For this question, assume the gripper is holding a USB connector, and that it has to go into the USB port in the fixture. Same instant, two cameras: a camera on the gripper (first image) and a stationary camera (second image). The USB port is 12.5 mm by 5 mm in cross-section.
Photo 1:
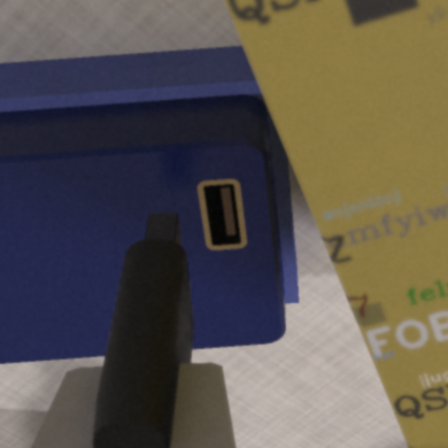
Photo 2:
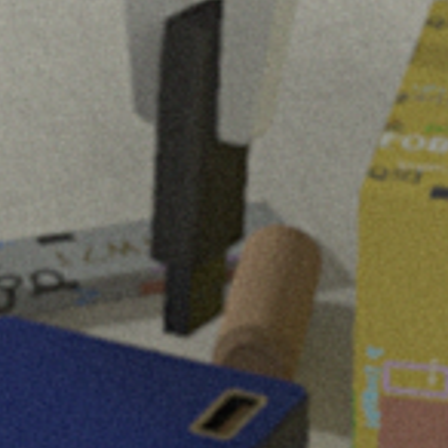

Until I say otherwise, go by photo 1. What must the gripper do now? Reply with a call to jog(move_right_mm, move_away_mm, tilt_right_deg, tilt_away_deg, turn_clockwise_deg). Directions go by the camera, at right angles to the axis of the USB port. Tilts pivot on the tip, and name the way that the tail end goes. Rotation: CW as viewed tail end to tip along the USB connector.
jog(8.4, 2.4, 2, 6, -2)
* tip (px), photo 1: [167, 246]
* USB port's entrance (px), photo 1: [222, 215]
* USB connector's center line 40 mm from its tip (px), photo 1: [141, 426]
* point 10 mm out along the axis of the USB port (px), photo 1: [221, 255]
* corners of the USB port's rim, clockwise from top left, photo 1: [202, 185], [234, 183], [241, 243], [211, 246]
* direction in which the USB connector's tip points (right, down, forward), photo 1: [-0.04, -0.55, 0.84]
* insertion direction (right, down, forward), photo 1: [-0.05, -0.63, 0.77]
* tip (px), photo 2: [193, 324]
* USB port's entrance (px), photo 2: [228, 414]
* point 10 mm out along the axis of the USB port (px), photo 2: [229, 354]
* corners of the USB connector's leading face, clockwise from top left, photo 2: [160, 333], [199, 308], [225, 314], [187, 340]
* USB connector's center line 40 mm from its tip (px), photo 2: [206, 70]
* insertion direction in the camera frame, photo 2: [-0.03, 0.94, 0.35]
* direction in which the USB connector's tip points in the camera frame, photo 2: [-0.06, 0.97, 0.25]
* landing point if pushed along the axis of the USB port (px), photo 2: [192, 392]
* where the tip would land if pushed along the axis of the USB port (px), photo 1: [170, 200]
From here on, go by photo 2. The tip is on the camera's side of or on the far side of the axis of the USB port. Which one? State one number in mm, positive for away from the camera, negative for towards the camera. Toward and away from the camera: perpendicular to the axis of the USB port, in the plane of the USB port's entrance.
+7
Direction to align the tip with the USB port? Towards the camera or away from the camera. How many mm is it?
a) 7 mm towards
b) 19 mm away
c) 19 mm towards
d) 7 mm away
a
